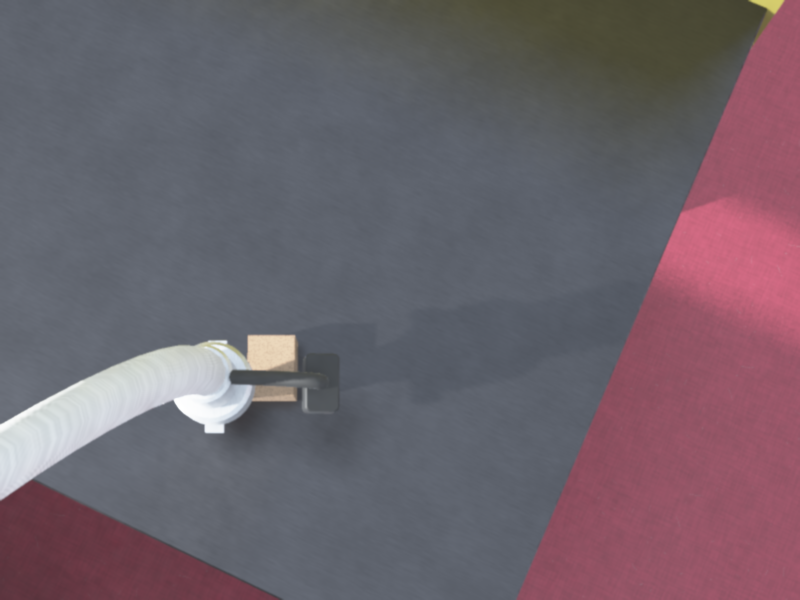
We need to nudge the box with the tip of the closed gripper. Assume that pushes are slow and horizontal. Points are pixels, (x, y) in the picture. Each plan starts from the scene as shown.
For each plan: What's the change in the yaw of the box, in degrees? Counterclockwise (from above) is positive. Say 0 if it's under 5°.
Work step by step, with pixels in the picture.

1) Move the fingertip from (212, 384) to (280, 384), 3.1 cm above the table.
Center of mass: (272, 368)
Looking along the push, its line passes 1.9 cm right of the center of mass.
Pushing on the right turns it counterclockwise.
Answer: 47

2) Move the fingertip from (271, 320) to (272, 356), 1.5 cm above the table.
Center of mass: (272, 368)
The line of the push goes through the center of mass.
That leaves almost no lever to turn it.
Answer: 0

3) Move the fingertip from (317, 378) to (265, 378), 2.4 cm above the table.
Center of mass: (272, 368)
Looking along the push, its line passes 1.1 cm left of the center of mass.
Pushing on the left turns it clockwise.
Answer: -31

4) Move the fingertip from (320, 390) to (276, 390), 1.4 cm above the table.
Center of mass: (272, 368)
Looking along the push, its line passes 2.2 cm left of the center of mass.
Pushing on the left turns it clockwise.
Answer: -31

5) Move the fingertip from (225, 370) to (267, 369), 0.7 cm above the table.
Center of mass: (272, 368)
The line of the push goes through the center of mass.
That leaves almost no lever to turn it.
Answer: 0

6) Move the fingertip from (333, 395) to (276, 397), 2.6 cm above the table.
Center of mass: (272, 368)
Looking along the push, its line passes 3.2 cm left of the center of mass.
Pushing on the left turns it clockwise.
Answer: -29
